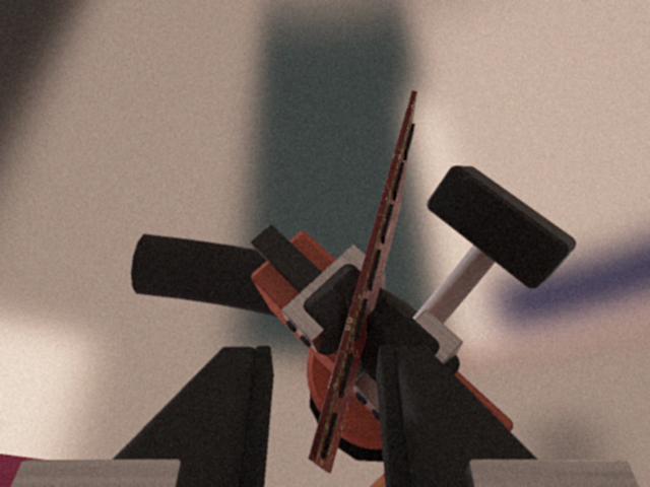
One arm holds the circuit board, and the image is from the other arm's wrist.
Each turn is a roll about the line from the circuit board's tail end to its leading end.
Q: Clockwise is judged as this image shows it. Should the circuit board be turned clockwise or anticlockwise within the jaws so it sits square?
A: clockwise
